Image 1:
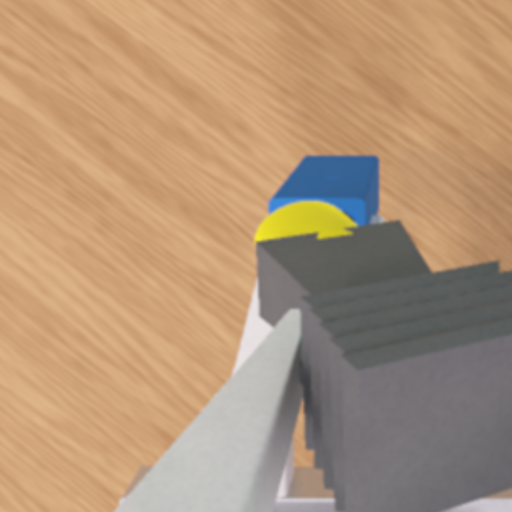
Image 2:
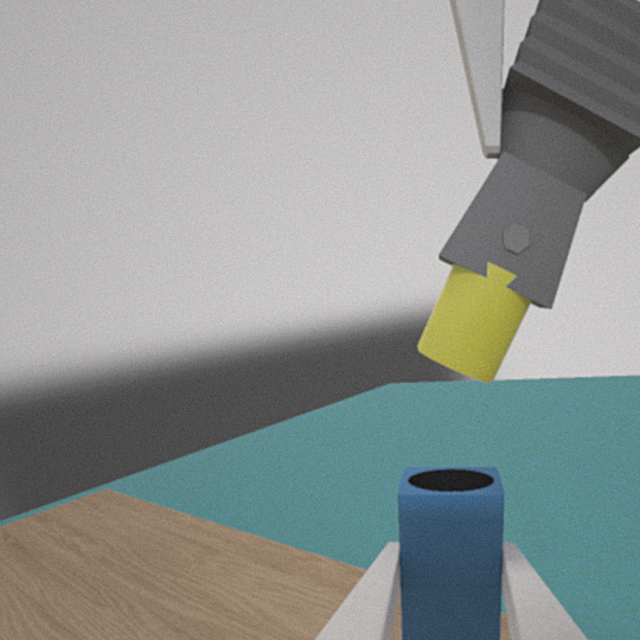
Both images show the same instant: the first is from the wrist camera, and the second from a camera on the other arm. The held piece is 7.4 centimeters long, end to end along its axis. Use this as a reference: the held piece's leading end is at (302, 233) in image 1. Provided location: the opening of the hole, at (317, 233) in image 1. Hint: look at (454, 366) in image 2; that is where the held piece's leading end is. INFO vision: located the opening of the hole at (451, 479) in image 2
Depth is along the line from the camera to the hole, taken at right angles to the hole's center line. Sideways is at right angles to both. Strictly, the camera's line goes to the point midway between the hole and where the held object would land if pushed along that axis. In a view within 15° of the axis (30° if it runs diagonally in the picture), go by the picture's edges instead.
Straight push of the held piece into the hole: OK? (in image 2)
No. Swing the held piece's rear end 25° left, pivoting on its tip. Shift the held piece 0.08 cm left and 0.82 cm toward the camera. Then guide it straight in.
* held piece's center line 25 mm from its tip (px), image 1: (339, 275)
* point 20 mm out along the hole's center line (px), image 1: (302, 263)
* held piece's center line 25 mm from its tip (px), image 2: (501, 263)
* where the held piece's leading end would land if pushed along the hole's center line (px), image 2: (454, 467)
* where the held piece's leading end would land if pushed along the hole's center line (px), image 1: (320, 200)
